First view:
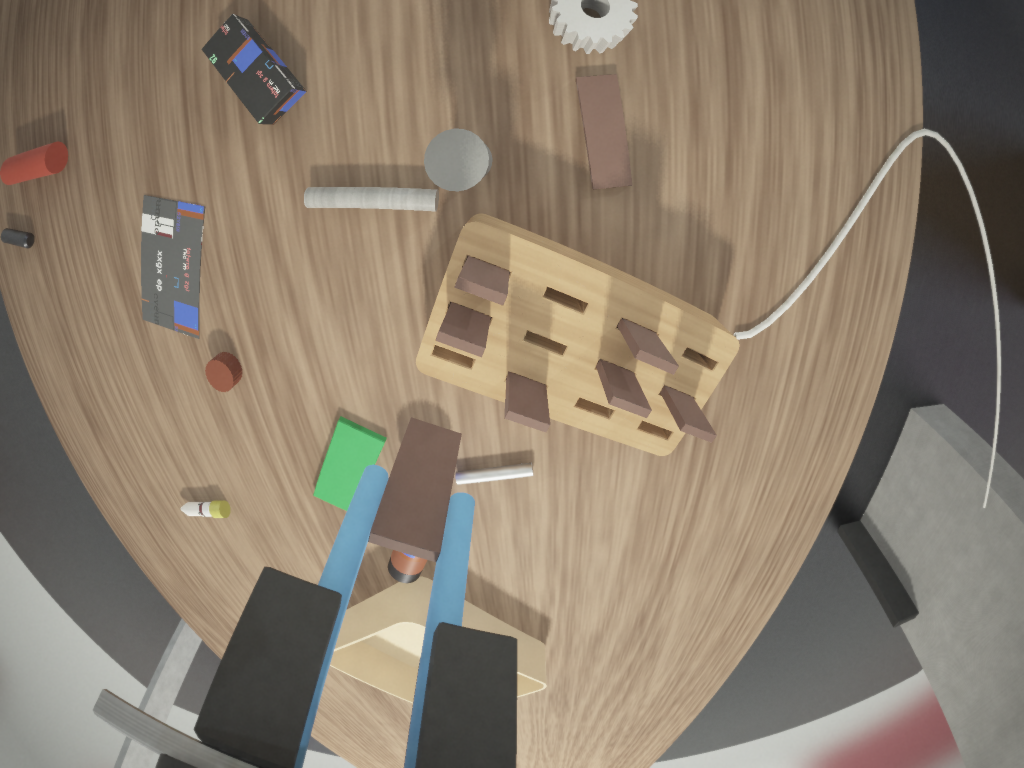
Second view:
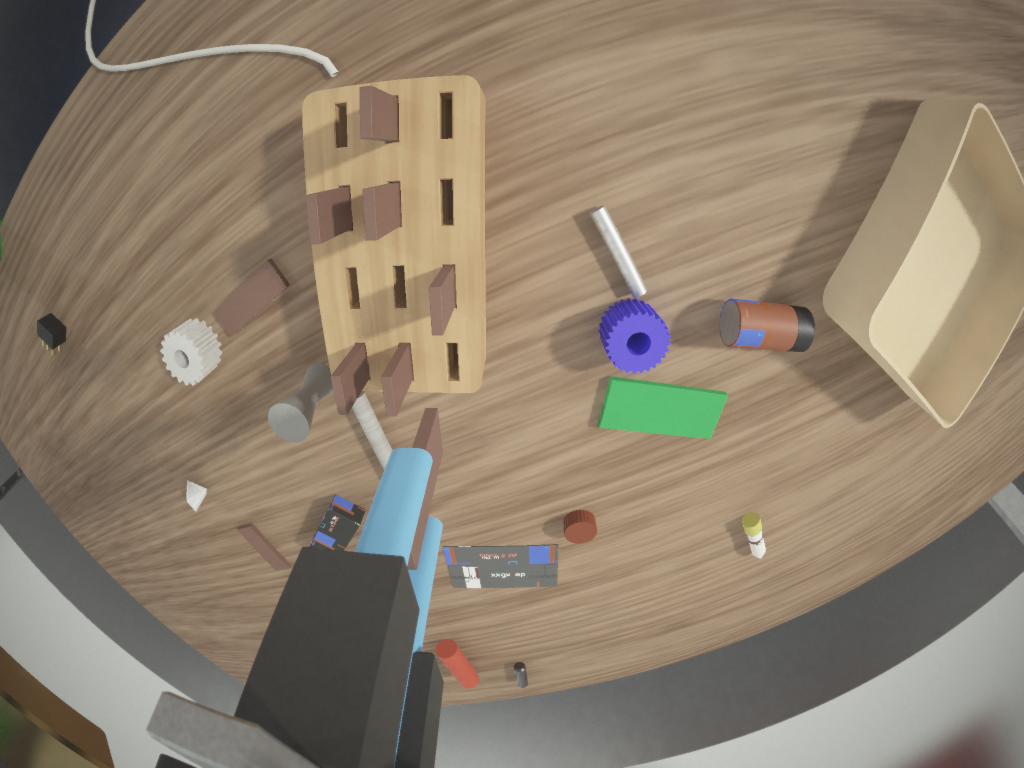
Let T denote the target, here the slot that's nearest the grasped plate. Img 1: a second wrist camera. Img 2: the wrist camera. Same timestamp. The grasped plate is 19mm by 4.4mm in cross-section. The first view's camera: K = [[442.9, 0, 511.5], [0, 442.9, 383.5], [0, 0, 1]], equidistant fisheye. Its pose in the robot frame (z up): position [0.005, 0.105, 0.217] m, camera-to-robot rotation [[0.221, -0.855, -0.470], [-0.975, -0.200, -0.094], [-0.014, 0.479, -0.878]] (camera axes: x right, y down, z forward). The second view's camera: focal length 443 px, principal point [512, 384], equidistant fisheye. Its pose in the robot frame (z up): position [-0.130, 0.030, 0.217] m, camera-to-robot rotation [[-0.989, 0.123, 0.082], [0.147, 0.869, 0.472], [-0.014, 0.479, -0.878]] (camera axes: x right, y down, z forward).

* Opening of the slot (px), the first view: [453, 357]
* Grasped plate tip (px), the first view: [435, 429]
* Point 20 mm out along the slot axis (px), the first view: [446, 377]
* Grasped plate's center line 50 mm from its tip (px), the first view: [407, 534]
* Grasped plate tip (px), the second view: [434, 430]
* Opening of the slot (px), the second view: [452, 363]
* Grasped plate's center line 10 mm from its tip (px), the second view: [429, 446]
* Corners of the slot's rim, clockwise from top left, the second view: [445, 343], [457, 343], [458, 381], [448, 381]
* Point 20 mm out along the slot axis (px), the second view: [446, 383]
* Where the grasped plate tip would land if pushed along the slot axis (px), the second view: [454, 360]
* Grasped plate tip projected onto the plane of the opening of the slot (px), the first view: [455, 360]

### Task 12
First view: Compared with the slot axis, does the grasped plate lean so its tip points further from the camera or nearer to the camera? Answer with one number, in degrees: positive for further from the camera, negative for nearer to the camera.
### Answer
0

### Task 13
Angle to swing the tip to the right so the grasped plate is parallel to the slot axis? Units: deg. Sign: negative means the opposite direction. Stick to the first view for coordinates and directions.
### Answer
0

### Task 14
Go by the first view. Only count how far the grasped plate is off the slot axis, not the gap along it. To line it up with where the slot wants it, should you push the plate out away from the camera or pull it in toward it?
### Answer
Pull in

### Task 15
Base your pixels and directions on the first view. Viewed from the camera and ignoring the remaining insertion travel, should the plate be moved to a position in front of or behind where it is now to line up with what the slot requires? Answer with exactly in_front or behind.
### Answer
in_front
